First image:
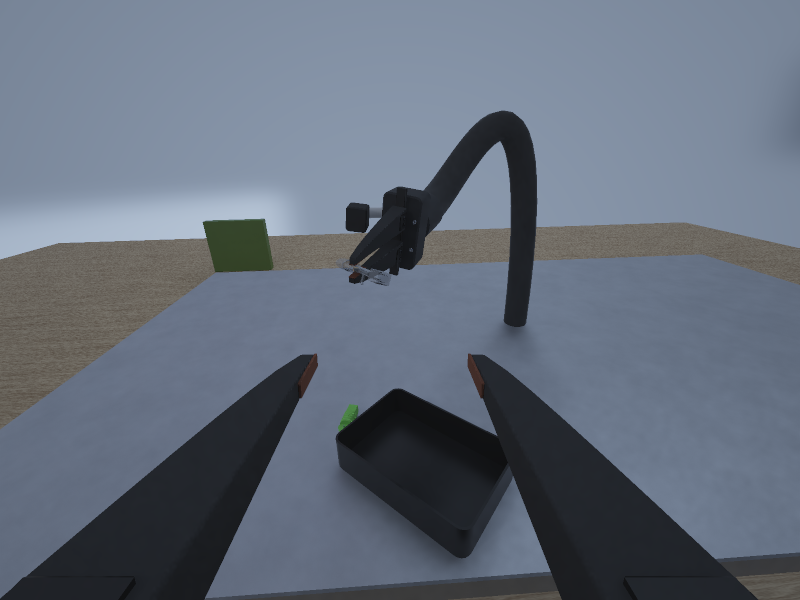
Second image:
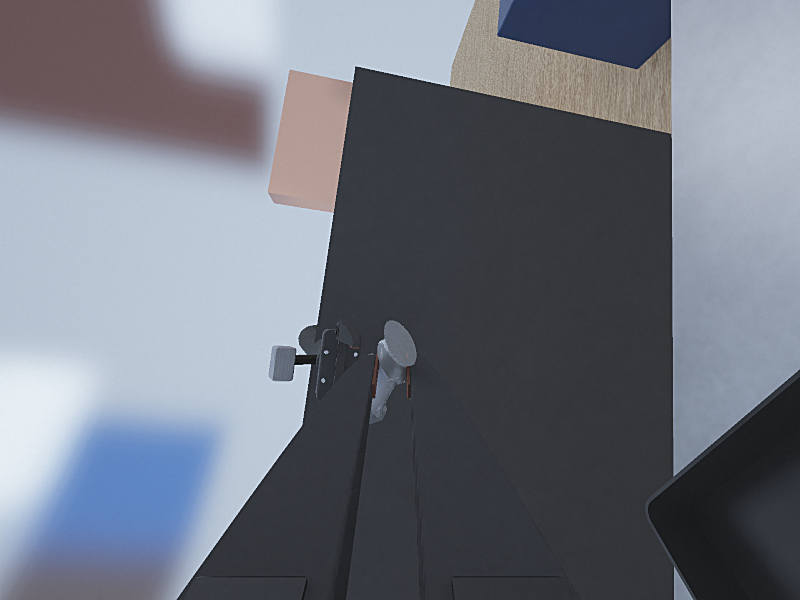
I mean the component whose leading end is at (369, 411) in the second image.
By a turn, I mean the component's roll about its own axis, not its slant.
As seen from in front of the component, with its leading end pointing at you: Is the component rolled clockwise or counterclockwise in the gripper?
Clockwise
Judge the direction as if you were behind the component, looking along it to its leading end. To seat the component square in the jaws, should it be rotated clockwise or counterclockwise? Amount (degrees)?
Clockwise, 22.2°
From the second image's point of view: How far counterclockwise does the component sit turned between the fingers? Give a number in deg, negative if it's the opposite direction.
22.2
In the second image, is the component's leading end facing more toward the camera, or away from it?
Away
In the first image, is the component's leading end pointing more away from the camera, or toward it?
Toward
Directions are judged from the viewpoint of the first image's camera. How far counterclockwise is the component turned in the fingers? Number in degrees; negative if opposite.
-22.2
